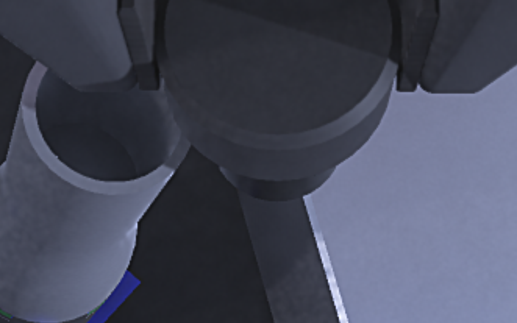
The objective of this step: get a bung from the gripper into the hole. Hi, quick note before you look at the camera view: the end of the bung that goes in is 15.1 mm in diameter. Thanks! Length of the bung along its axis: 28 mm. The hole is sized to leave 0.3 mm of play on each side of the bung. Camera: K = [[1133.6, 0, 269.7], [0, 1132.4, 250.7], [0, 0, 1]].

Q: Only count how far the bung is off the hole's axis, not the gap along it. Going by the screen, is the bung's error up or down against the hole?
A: The error is down on the screen.

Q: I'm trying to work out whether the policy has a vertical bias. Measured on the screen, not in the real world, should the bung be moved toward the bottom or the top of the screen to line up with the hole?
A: Top

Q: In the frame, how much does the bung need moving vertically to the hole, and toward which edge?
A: 2 mm, toward the top edge

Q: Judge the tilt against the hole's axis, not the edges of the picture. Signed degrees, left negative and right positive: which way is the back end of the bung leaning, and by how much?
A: -17°

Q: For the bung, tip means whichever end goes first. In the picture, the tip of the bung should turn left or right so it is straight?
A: left

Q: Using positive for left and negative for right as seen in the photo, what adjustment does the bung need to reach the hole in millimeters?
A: +18 mm

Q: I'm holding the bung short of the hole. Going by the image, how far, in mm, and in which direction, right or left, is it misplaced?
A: 18 mm, right
